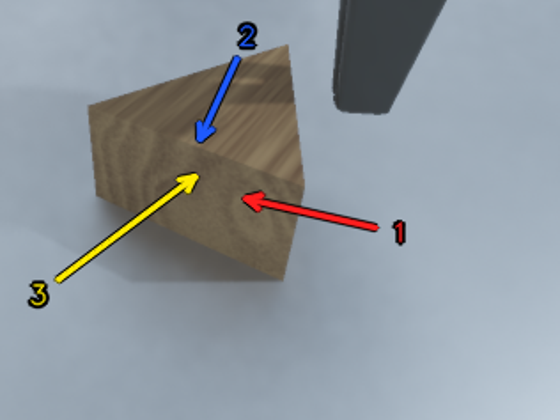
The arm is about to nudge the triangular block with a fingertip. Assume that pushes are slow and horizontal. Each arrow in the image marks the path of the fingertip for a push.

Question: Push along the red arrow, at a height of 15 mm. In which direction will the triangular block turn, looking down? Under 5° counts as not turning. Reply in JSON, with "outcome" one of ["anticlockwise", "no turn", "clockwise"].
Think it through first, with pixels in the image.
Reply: The push goes from [375, 227] to [246, 198].
In the image, it goes mostly left.
The center of mass is at [221, 151]. Projected to the push's height, it's at [221, 159].
The push's line passes below the center of mass.
Pushing left, below the center of mass, turns it clockwise.
Answer: {"outcome": "clockwise"}
